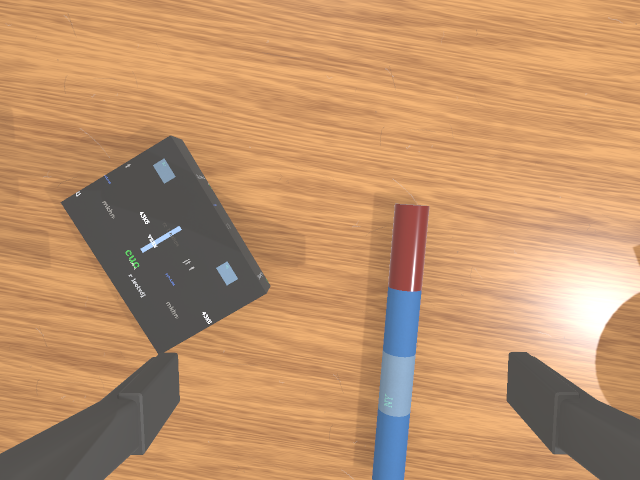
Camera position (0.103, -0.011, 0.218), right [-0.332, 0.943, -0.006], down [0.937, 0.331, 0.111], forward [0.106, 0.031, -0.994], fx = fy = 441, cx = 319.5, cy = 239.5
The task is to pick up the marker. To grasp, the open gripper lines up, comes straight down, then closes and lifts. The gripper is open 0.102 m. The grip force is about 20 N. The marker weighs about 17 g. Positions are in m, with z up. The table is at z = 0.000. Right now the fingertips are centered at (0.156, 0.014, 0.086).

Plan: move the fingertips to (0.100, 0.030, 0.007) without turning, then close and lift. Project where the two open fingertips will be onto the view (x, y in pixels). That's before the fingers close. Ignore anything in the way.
(298, 213) and (512, 212)

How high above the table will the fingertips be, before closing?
0.007 m

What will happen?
It's held firmly, and lifts cleanly.

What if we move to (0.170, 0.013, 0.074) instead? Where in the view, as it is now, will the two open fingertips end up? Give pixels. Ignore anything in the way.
(175, 399) and (474, 398)

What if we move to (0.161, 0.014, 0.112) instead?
(141, 437) and (541, 437)

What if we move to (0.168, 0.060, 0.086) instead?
(306, 457) and (627, 457)

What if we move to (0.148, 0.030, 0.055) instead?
(252, 339) and (520, 338)
